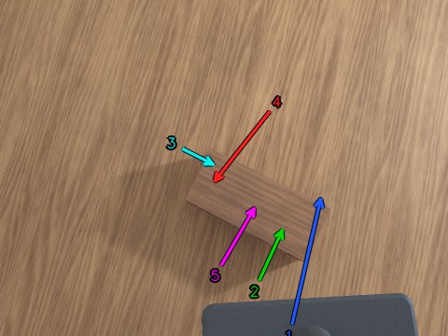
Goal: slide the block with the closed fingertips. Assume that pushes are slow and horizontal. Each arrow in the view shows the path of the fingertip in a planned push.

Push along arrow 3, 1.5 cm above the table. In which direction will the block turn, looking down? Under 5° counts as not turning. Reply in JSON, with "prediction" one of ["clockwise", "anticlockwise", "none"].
{"prediction": "none"}
